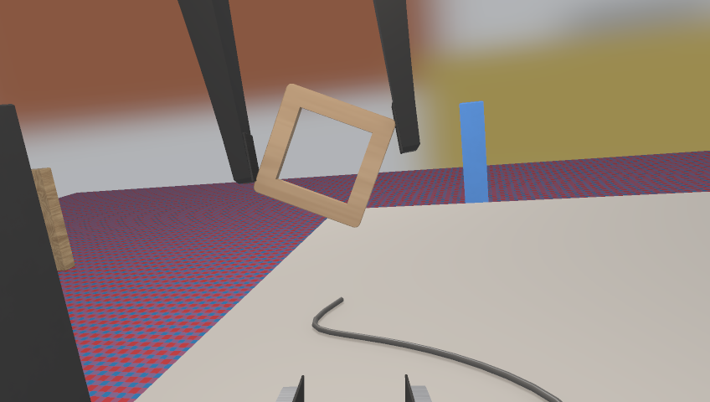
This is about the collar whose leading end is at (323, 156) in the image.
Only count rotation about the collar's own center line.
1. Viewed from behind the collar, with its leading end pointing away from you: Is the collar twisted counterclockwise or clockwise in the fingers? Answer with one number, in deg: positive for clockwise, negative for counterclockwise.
-31
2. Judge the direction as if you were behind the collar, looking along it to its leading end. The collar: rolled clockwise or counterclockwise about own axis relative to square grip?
counterclockwise
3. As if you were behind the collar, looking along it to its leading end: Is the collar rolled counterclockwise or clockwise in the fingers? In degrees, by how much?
counterclockwise, 31 degrees
